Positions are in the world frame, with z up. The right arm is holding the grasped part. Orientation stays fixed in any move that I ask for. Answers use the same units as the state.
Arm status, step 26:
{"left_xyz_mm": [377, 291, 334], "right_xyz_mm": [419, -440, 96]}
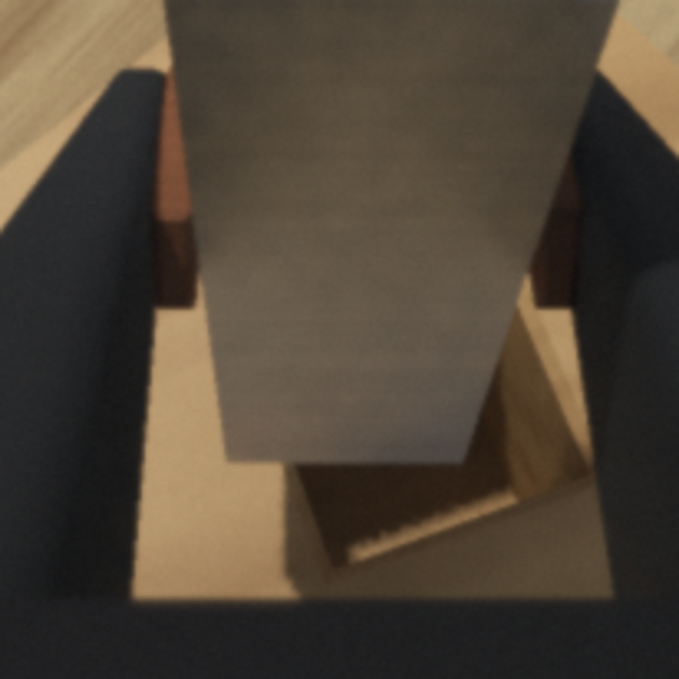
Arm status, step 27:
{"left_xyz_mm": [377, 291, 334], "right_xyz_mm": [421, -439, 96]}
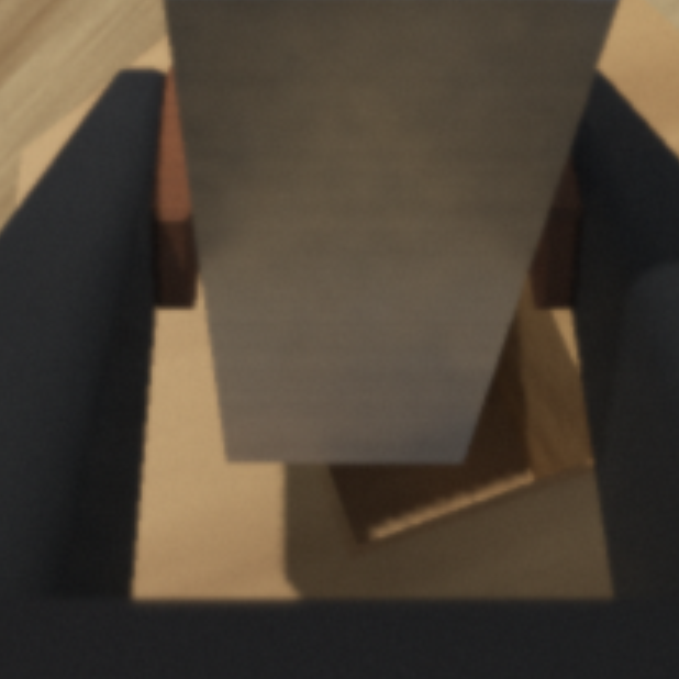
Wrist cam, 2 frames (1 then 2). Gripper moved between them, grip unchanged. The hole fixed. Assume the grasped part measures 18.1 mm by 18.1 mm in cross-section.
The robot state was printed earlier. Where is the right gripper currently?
[421, -439, 96]
